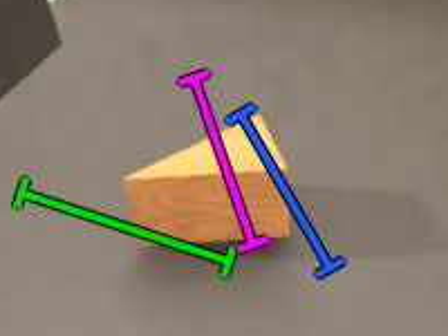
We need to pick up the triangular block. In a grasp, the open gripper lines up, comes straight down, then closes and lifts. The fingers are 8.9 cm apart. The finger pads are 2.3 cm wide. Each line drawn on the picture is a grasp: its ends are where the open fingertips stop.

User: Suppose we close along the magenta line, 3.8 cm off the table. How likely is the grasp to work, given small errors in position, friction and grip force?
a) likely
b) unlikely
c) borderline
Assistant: b
